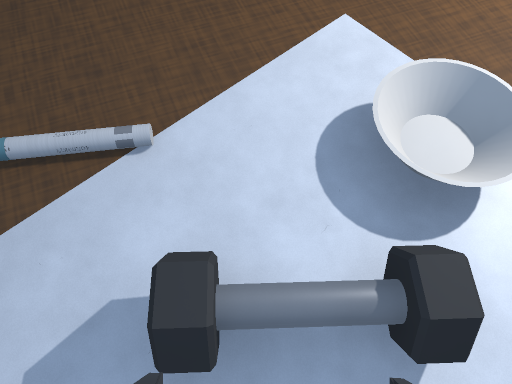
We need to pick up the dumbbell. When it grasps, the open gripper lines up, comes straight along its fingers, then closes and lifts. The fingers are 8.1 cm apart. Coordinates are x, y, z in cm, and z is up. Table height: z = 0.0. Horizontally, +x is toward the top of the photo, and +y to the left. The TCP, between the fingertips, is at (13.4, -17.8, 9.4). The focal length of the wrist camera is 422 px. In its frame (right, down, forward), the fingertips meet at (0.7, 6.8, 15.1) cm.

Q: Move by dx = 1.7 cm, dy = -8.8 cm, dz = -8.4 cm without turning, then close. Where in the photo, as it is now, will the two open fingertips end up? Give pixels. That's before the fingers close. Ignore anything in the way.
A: (351, 360) and (497, 364)

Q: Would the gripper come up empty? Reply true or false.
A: true

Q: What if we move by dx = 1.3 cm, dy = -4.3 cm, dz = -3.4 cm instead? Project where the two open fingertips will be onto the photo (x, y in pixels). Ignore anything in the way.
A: (276, 354) and (457, 358)

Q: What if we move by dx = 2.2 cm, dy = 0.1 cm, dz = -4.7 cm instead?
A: (182, 339) and (351, 342)

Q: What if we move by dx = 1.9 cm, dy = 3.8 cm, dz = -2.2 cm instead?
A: (86, 333) and (277, 337)

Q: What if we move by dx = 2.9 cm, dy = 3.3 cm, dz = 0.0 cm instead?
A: (85, 296) and (292, 301)

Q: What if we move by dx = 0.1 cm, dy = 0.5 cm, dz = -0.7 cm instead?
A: (152, 377) and (369, 381)
